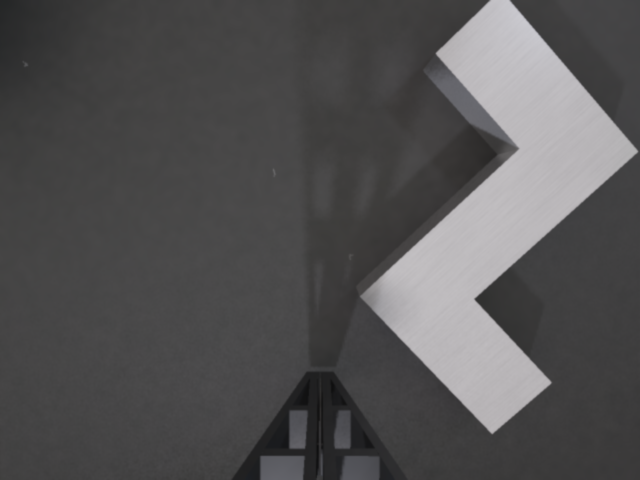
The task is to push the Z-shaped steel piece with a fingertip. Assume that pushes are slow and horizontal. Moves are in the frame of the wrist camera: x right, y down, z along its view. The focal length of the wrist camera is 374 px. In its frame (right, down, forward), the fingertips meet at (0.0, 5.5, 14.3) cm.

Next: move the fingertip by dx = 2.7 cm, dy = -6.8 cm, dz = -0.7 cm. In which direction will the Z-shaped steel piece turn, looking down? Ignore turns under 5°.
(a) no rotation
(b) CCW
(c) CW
c
